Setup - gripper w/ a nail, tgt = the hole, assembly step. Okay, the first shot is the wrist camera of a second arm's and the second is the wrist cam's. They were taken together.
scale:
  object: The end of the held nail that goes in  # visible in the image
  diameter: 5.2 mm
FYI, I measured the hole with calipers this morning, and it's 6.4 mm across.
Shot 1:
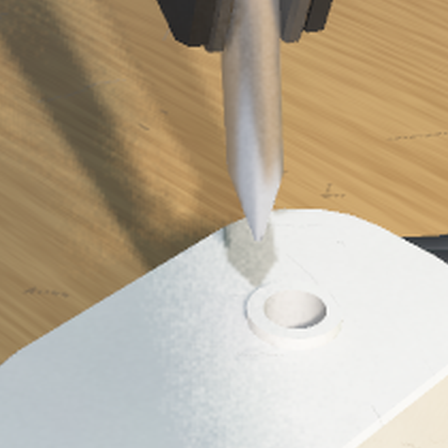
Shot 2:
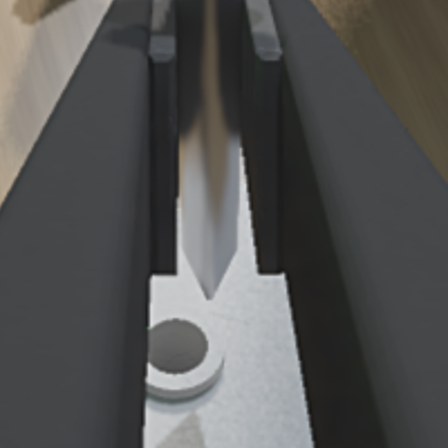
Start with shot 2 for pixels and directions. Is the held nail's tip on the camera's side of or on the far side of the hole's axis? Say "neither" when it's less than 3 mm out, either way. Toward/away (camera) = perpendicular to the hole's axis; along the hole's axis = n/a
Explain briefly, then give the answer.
Shot 2: tip at [209, 297], hole at [175, 346]
Shot 1: tip at [258, 239], hole at [295, 309]
Let g be the gap along the axis, d the offset away from shot 2's camera, and s the offset to the right in shot 2
s ≈ 3.4 mm
In shot 2 it looks 4.2 mm out along the axis: 0.58 g + 0.82 d - 0.02 s = 4.2
In shot 1 it looks 6.6 mm out along the axis: 0.79 g - 0.57 d - 0.23 s = 6.6
Solving: g = 8.7 mm, d = -0.9 mm
Final answer: neither

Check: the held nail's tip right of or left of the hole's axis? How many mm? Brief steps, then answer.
Tip at [209, 297], hole at [175, 346]
Gap along the axis ≈ 8.6 mm
Pushed straight in, it lands at [210, 352]
Its miss has a component of 34.6 px right
Scale that way ≈ 10.31 px/mm
Offset = 34.6 / 10.31 = 3.4 mm
Final answer: 3.4 mm right

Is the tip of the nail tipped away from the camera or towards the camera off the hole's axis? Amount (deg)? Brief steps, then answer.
If it were straight, the nail would be seen about 37° from end-on
It's seen about 37° from end-on
Its tail end leans 37 - 37 = 0°
Final answer: 0°
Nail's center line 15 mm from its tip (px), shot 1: [252, 98]
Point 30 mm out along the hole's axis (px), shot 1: [292, 32]
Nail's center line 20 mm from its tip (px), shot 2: [209, 149]
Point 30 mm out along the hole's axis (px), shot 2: [167, 131]
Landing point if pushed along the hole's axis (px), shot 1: [260, 310]

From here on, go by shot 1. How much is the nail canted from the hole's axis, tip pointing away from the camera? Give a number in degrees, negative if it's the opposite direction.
0

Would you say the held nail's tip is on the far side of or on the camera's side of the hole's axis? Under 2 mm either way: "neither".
neither
